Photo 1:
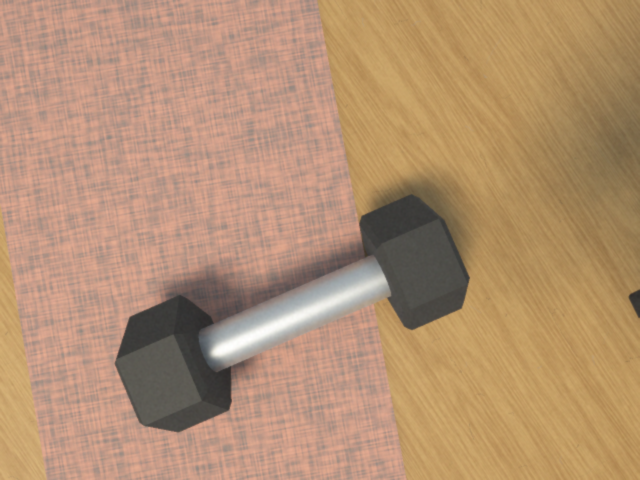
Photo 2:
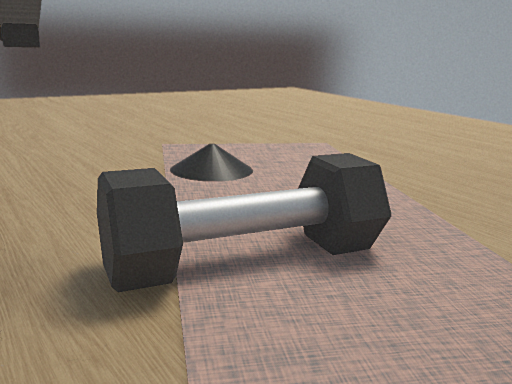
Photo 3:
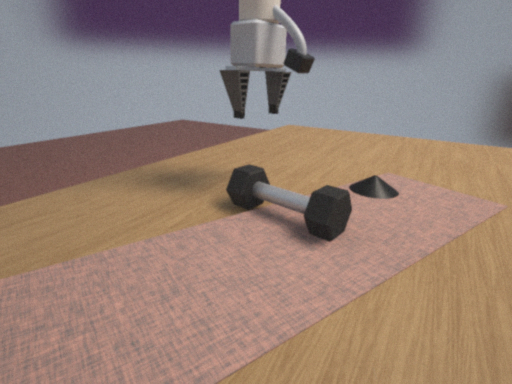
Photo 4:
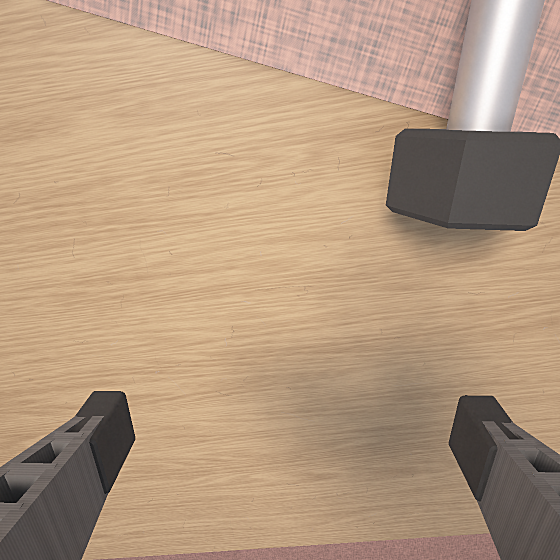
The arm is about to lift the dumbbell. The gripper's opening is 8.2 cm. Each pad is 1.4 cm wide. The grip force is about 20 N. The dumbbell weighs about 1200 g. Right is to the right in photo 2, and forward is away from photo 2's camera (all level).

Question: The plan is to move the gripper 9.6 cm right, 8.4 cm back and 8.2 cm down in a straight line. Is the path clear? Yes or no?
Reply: No
